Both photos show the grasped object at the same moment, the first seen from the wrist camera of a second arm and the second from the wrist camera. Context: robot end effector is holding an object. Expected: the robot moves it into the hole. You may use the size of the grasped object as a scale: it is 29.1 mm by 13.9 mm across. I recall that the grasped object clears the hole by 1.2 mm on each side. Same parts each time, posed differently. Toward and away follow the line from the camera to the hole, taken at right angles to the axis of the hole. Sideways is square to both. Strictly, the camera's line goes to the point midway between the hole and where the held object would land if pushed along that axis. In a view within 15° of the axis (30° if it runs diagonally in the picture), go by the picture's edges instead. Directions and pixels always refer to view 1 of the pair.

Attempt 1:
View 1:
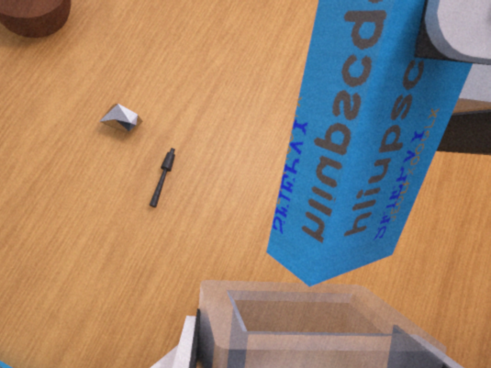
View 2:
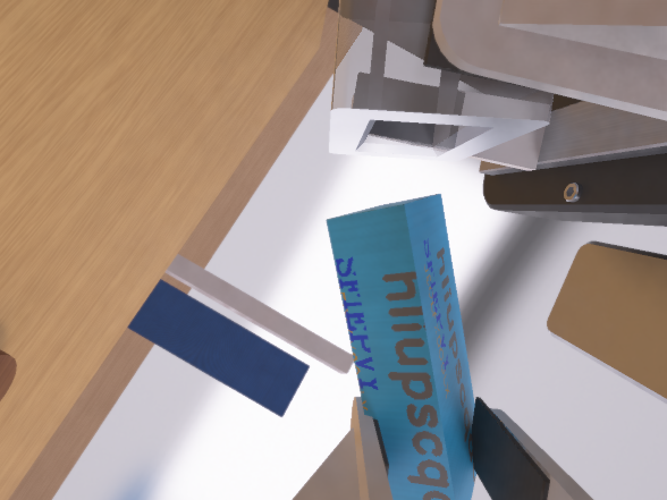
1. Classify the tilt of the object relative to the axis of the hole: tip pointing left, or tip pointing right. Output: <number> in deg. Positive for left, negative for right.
6
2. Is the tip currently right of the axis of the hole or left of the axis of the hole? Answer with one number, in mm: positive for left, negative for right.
-3.6
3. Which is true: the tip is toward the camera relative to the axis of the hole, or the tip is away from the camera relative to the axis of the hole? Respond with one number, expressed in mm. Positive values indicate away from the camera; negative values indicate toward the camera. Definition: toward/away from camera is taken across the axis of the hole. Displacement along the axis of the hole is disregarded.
6.0
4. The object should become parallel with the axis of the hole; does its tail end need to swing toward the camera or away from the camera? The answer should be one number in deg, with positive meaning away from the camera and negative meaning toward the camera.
15
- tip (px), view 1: (330, 254)
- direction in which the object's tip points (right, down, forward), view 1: [-0.08, 0.88, 0.48]

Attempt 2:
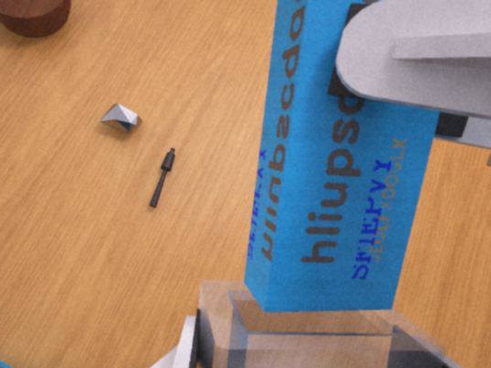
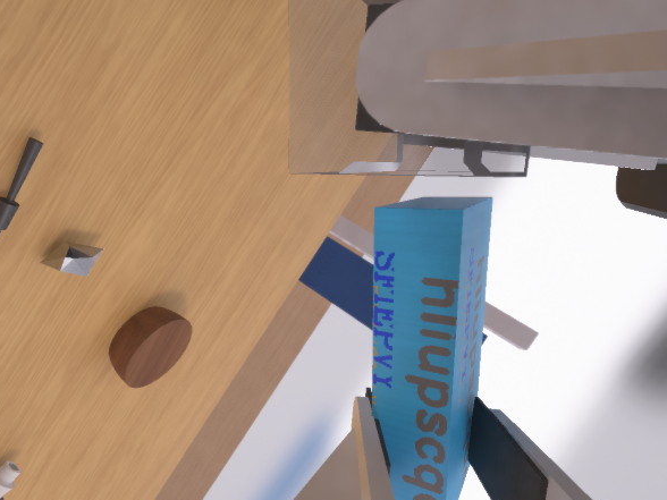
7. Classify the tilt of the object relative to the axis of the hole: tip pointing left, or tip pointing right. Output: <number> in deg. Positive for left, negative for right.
1
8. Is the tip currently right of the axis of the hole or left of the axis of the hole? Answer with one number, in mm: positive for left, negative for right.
-1.3
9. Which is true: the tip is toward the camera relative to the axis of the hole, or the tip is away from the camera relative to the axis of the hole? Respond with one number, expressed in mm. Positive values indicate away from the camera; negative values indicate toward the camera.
-2.8
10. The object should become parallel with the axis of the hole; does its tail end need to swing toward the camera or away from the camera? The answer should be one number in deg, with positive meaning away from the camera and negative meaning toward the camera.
2
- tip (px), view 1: (313, 295)
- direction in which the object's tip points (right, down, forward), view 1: [-0.08, 0.96, 0.25]
